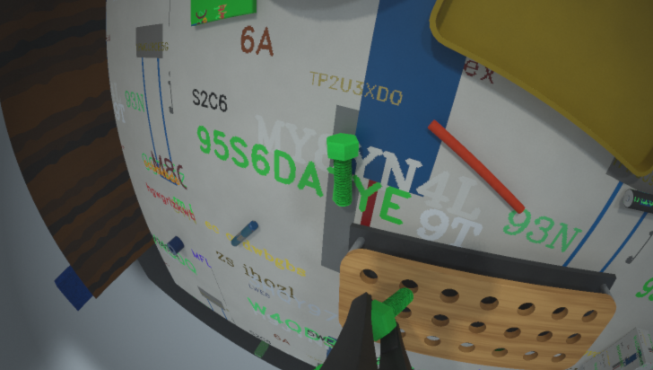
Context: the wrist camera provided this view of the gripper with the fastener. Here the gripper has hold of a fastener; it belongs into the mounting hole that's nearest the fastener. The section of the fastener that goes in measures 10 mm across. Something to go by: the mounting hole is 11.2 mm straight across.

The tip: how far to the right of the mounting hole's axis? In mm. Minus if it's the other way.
0

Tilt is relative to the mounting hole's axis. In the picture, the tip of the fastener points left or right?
right

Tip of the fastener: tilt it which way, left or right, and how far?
16° to the left

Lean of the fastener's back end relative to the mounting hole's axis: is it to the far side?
No

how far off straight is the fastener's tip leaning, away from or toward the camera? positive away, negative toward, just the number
+16°

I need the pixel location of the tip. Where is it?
[405, 295]

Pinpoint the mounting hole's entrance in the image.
[408, 287]

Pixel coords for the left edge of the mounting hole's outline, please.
[399, 284]

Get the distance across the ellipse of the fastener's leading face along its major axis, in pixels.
17 px

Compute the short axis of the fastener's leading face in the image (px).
15 px

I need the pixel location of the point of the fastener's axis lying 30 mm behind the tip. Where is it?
[379, 316]

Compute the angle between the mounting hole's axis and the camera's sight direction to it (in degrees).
41°

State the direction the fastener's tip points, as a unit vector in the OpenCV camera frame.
[0.48, 0.01, 0.88]

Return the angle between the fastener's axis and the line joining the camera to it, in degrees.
31°

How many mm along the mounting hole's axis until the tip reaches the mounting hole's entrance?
7 mm

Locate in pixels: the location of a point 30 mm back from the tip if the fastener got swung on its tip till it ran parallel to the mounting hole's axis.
[392, 335]

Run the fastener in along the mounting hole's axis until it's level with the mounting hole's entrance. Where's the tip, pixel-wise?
[408, 287]
